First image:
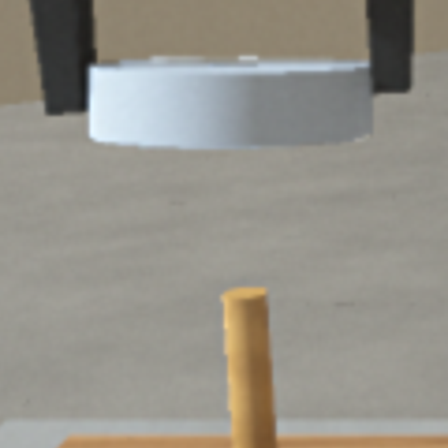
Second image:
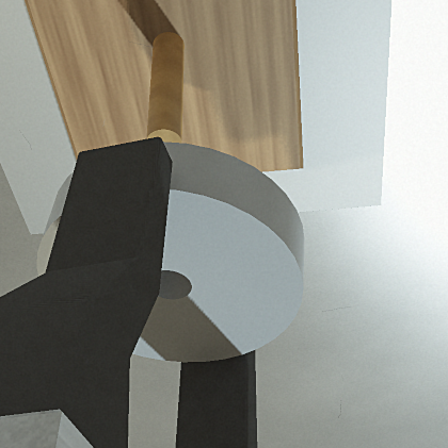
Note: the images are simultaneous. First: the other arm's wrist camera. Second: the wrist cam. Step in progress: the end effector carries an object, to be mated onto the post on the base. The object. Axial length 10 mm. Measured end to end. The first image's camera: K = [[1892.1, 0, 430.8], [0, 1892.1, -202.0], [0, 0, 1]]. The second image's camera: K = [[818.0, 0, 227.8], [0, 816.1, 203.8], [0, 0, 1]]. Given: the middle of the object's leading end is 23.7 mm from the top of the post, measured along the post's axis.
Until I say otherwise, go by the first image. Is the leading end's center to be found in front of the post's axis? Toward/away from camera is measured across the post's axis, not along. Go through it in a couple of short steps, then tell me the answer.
The first image: leading end at (232, 134), post at (244, 292)
The second image: leading end at (177, 237), post at (164, 142)
Let g be the gap along the axis, d the offset away from the first image's camera, and s the offset to the right in the first image
s ≈ -0.2 mm
In the first image it looks 22.1 mm out along the axis: 0.97 g + 0.25 d = 22.1
In the second image it looks 2.9 mm across the axis (right is positive): -0.88 d - 0.48 s = 2.9
Solving: g = 23.6 mm, d = -3.2 mm
=> Yes
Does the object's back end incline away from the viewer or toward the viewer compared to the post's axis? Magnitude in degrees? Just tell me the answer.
Away, 5°
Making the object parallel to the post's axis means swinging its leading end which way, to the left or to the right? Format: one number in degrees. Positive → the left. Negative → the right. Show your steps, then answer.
Leading end at (232, 134)
10 mm back along its center line: (233, 64)
If it were straight, that would be at (227, 65)
The difference has a component of 5.4 px to the right
At about 6.99 px/mm, that's 5.4 / 6.99 = 0.8 mm
Its back end leans asin(0.8 / 10) = 5° that way, so its leading end points to the left
=> -5
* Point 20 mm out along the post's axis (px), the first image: (235, 156)
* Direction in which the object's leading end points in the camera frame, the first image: [0.00, 1.00, -0.08]
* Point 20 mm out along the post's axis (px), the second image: (160, 224)
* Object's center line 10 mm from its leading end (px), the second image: (169, 284)
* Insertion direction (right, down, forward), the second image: [-0.02, -0.73, 0.68]
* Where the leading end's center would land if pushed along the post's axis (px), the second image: (180, 138)
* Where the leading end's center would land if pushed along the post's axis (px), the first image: (243, 298)
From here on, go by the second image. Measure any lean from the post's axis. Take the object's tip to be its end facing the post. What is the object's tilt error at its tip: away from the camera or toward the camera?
The tip is off by 2° away from the camera.
